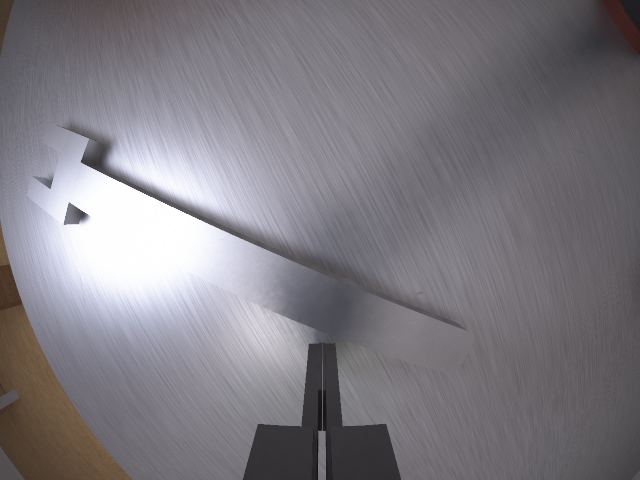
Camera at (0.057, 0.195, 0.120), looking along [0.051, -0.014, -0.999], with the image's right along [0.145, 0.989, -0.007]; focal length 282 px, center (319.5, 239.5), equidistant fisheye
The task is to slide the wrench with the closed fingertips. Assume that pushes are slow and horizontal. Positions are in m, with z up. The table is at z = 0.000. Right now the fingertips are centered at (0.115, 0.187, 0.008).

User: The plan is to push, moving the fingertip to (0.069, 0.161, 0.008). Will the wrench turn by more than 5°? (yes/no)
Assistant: yes

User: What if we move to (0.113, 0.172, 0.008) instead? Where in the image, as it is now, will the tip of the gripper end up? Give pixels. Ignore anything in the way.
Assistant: (288, 361)

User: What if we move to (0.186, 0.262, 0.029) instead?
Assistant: (485, 458)
